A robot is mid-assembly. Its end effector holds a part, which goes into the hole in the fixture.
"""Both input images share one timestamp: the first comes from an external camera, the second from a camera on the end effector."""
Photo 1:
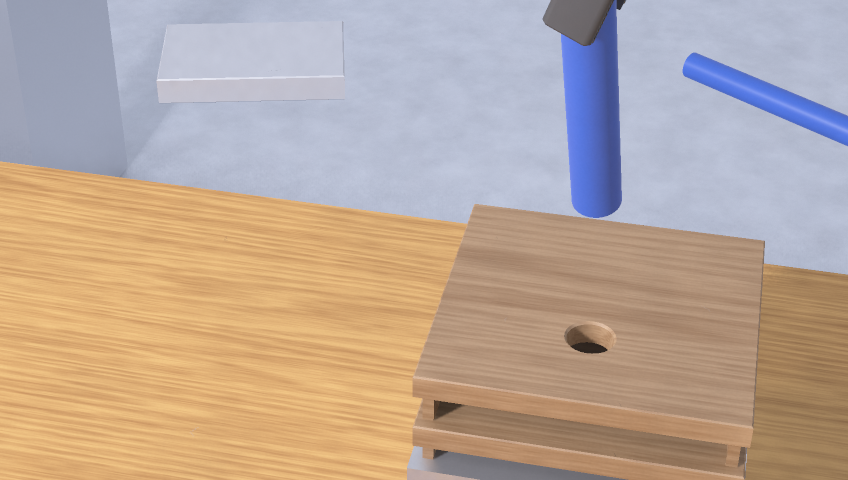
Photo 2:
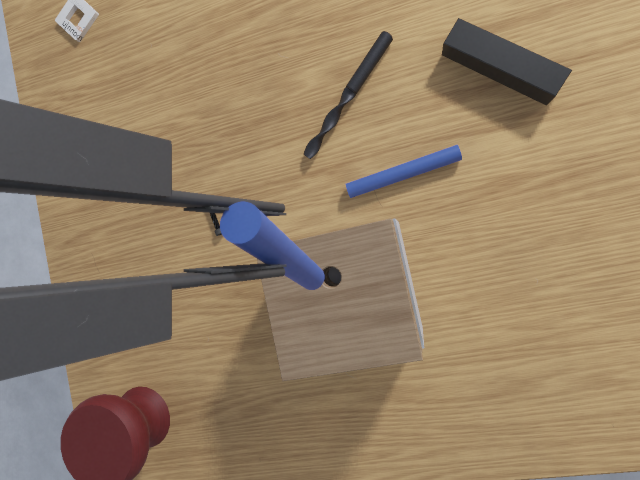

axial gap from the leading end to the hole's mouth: 46 mm
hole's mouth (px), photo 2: (330, 277)
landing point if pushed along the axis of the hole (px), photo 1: (584, 345)
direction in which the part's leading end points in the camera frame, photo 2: [0.20, 0.26, 0.94]

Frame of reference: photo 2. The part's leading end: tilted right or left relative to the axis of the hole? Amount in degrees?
left, 1°

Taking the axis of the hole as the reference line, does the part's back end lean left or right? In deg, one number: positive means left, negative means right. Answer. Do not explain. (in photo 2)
-1
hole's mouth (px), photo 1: (590, 337)
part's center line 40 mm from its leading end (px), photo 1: (591, 78)
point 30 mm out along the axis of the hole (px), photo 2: (319, 282)
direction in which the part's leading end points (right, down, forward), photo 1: [0.12, 0.66, 0.74]
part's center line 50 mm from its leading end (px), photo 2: (282, 254)
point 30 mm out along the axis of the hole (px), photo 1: (598, 244)

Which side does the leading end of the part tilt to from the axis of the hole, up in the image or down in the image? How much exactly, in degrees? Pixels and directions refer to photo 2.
down, 15°

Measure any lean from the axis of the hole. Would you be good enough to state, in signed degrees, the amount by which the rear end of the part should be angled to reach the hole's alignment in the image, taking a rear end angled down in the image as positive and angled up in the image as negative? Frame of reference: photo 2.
+15°
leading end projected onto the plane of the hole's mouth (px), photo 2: (331, 270)
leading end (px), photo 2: (312, 277)
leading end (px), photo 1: (596, 199)

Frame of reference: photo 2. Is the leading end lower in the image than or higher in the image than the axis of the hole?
higher

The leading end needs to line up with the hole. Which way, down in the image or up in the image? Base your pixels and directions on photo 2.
down
